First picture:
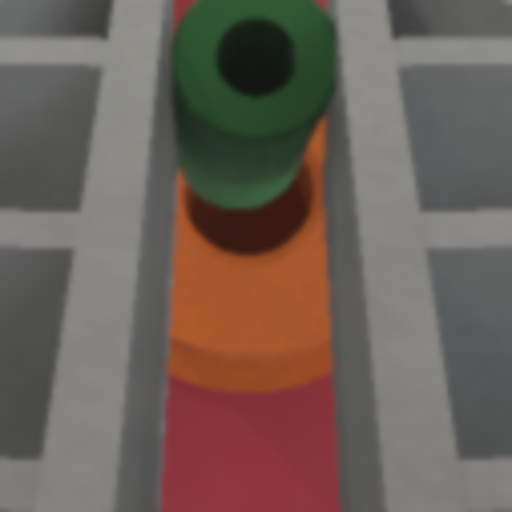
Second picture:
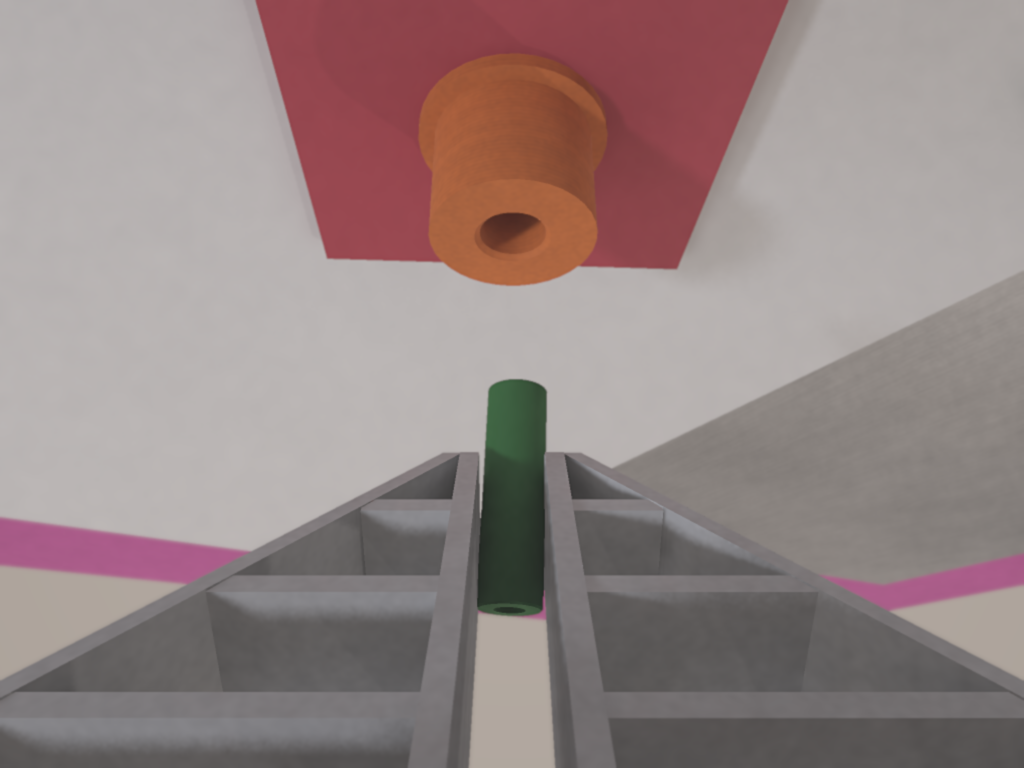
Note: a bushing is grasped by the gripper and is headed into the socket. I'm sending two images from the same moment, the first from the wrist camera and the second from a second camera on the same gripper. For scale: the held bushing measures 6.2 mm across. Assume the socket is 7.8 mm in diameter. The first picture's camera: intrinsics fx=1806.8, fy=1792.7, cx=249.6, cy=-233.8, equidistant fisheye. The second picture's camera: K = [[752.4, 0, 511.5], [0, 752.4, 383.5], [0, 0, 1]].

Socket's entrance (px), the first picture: (248, 190)
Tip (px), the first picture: (237, 145)
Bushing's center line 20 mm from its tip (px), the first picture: (254, 68)
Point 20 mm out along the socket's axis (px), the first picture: (247, 138)
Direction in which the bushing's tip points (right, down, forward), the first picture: [-0.04, 0.35, 0.94]
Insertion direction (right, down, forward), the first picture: [0.00, 0.36, 0.93]
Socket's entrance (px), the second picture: (513, 237)
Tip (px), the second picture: (517, 392)
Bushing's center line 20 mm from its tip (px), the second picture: (510, 587)
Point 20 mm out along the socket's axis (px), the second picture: (513, 390)
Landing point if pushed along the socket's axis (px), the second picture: (517, 235)
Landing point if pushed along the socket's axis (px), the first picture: (240, 197)

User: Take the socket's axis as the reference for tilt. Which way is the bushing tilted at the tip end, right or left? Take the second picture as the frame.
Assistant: Right

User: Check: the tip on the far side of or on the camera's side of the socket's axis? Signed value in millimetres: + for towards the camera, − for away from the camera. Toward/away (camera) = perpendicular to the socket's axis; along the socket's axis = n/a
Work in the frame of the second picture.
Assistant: 0

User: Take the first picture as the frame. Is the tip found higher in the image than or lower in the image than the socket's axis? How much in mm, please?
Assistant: 0 mm

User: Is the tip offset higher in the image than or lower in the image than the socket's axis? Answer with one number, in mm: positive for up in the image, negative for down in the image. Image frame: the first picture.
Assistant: 0

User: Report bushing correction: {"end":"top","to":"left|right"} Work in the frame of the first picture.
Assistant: {"end":"top","to":"left"}

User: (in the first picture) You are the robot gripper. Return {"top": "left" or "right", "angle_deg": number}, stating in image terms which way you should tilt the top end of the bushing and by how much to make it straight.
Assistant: {"top": "left", "angle_deg": 2}
